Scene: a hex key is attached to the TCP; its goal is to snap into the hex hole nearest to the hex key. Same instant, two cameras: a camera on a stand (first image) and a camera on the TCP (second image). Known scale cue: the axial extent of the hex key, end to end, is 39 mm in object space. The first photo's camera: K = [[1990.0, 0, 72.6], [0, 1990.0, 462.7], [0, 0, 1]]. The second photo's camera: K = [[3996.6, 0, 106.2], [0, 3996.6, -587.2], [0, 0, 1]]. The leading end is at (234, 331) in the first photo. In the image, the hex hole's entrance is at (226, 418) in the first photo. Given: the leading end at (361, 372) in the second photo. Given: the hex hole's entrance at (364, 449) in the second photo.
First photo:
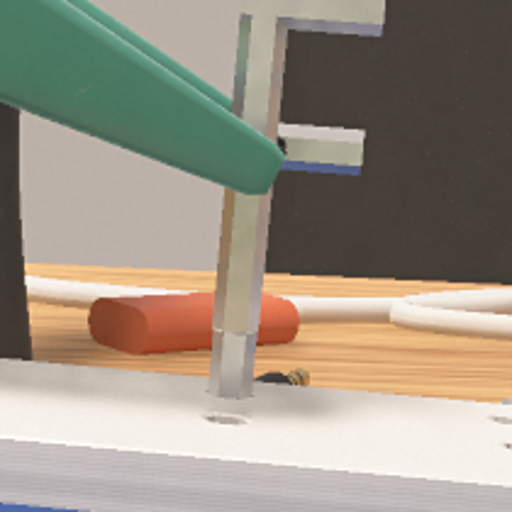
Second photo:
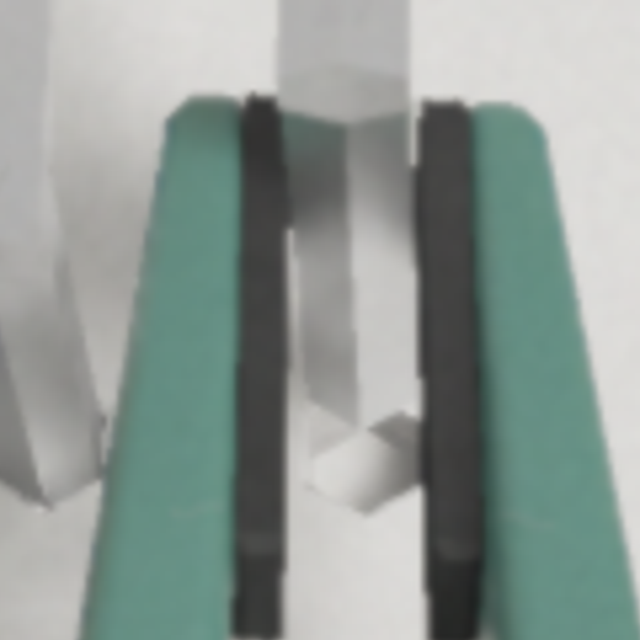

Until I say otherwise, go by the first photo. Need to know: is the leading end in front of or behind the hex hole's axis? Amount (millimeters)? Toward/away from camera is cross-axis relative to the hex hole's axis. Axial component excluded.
in front, 0.1 mm
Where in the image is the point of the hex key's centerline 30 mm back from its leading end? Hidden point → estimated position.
(259, 65)
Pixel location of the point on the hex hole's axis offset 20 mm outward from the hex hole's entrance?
(242, 247)
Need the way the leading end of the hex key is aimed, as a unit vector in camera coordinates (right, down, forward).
[-0.07, 0.97, 0.25]
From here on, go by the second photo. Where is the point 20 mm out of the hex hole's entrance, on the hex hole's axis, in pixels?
(357, 293)
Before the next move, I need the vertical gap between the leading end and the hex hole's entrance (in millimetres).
10.3 mm
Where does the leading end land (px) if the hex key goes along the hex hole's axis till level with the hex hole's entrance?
(365, 448)
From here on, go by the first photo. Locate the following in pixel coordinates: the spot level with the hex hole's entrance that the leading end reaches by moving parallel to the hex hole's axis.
(226, 418)
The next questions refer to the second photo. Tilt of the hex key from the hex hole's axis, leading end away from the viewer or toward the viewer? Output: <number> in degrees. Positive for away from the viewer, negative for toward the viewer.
0
